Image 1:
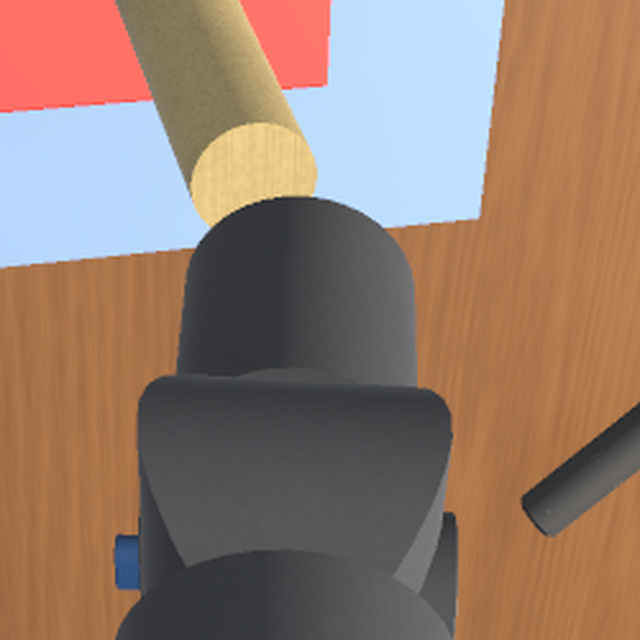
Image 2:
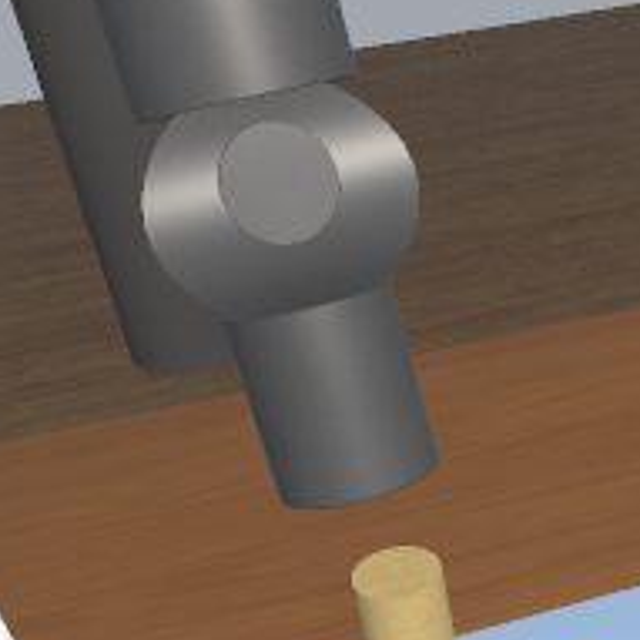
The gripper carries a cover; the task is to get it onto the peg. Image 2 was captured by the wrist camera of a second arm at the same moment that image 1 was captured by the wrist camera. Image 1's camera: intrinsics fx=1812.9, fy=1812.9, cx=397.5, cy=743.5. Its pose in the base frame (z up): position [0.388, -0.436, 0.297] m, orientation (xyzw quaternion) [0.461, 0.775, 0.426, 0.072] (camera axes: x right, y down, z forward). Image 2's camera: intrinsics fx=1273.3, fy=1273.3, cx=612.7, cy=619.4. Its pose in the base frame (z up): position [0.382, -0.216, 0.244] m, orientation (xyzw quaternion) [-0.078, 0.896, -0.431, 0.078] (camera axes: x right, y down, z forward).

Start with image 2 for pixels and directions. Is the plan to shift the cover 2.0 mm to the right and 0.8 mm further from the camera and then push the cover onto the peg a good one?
Not yet. Tilt the cover's tail end 3.6° to the right and 15.3° nearer to the camera, pivoting on its leading end. Then make that move, and push it straight on.
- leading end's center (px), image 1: (300, 293)
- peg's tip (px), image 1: (254, 182)
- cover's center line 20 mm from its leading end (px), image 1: (295, 433)
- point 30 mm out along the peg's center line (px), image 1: (332, 362)
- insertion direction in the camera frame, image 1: [-0.28, -0.73, 0.63]
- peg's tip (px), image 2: (396, 572)
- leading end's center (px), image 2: (360, 480)
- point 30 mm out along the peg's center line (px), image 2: (354, 383)
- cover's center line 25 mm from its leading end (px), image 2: (305, 294)
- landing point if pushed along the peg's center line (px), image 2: (383, 578)
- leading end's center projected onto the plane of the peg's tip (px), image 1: (260, 200)
